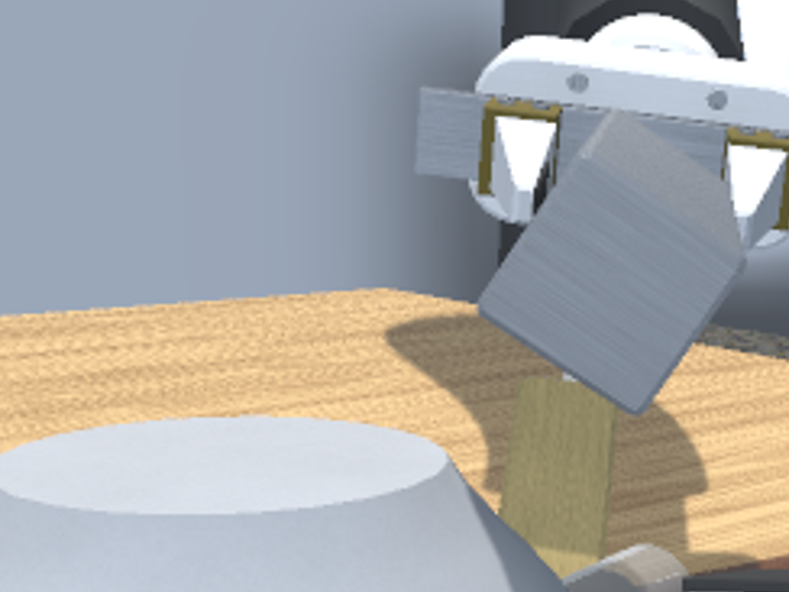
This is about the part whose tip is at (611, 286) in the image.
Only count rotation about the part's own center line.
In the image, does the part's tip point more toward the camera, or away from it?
Toward
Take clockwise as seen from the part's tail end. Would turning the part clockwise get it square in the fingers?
Yes
